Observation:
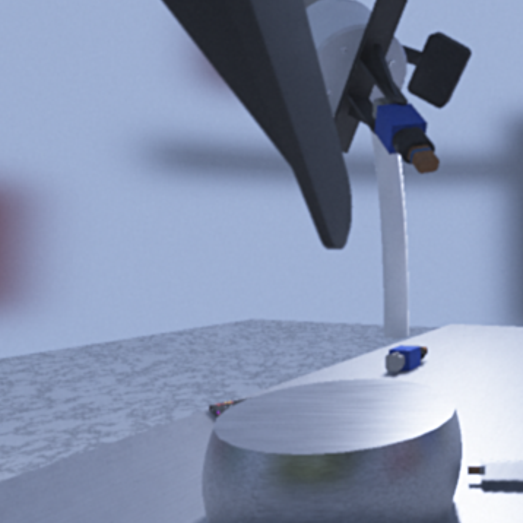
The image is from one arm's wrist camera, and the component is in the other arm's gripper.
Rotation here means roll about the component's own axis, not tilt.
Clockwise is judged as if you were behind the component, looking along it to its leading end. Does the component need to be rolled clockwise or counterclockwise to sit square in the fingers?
Counterclockwise

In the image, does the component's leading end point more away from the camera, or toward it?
Toward
